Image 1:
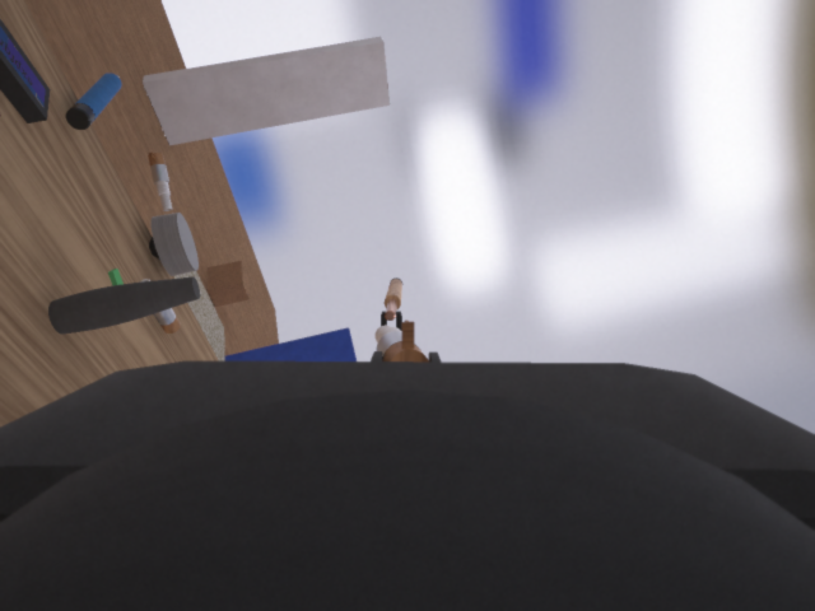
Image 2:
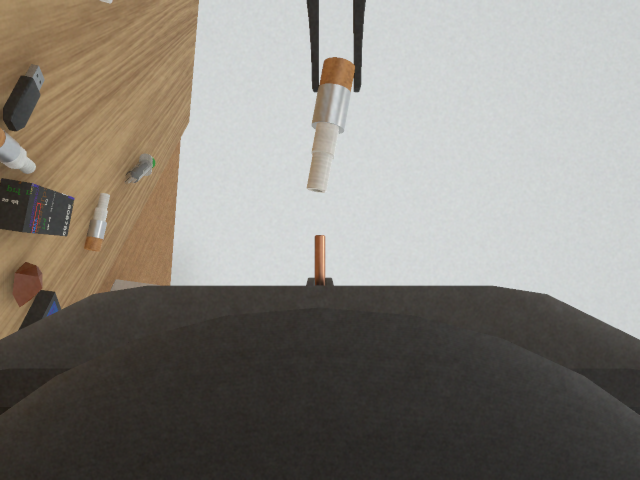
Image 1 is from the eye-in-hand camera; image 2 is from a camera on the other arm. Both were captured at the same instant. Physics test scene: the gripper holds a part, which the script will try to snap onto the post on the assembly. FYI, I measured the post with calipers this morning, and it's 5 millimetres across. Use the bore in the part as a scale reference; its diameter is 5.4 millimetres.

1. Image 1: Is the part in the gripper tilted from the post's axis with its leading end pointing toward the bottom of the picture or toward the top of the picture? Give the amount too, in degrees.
Up, 0.7°

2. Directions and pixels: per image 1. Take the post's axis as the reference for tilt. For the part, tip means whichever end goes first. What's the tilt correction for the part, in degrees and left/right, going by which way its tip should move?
10.2° right

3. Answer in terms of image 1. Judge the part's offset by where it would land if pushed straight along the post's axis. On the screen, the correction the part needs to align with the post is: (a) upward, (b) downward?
(a) upward
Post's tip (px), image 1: [390, 315]
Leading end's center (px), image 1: [385, 335]
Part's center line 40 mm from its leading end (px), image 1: [400, 357]
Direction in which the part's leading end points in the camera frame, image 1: [-0.18, -0.15, 0.97]
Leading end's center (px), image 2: [316, 190]
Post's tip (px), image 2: [320, 235]
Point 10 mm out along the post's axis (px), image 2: [320, 213]
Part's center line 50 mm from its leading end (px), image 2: [336, 83]
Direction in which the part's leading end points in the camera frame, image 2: [-0.18, 0.98, -0.07]
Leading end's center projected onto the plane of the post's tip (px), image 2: [316, 234]
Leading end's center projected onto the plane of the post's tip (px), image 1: [386, 327]

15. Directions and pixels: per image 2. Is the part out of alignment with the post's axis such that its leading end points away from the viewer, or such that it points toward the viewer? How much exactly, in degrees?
Away, 0.7°

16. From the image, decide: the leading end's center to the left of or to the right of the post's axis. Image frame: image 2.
Left

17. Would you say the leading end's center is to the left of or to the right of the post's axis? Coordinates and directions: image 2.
Left
